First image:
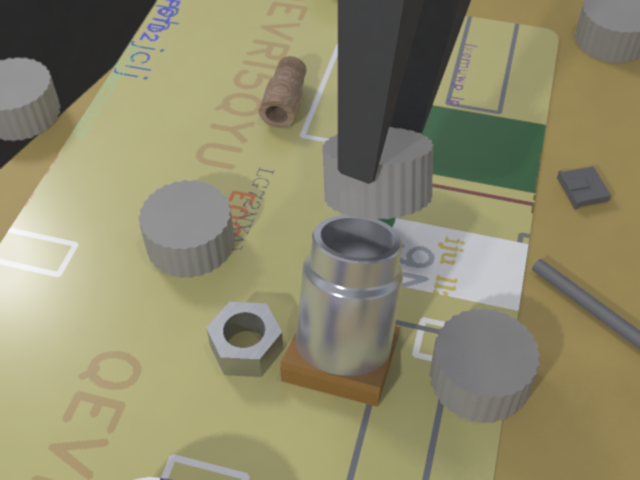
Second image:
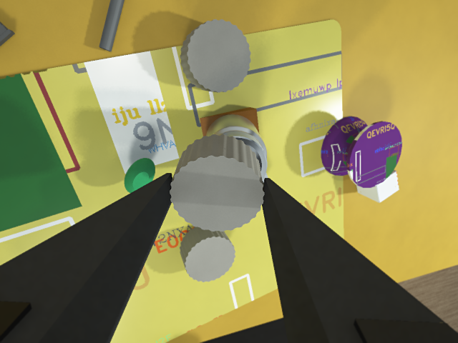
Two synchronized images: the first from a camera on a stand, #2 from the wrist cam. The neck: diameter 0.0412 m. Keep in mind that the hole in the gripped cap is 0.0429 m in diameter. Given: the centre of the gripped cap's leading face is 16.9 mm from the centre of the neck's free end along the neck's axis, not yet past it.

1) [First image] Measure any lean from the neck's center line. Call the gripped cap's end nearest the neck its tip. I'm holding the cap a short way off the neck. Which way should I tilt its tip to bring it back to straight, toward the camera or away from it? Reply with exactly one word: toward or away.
away
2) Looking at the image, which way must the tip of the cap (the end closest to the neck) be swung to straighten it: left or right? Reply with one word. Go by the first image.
left
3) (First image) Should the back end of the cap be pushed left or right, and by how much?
Right, 8°
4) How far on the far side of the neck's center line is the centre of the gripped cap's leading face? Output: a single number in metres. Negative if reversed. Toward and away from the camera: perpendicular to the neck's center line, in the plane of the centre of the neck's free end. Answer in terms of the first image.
0.010
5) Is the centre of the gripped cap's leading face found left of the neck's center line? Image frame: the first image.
No
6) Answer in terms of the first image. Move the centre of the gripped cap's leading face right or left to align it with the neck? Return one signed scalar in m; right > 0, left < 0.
-0.007
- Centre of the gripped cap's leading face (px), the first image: (378, 196)
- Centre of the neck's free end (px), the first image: (357, 237)
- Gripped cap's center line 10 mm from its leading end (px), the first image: (377, 176)
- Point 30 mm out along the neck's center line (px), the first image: (365, 178)
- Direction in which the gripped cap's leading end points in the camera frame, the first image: [0.04, 0.90, 0.44]
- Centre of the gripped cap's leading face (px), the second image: (219, 172)
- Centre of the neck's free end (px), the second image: (236, 166)
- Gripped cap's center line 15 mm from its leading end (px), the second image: (217, 186)
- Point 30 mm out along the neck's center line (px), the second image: (239, 186)
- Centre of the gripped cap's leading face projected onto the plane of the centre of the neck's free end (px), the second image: (219, 162)
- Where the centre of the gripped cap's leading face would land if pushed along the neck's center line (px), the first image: (373, 228)
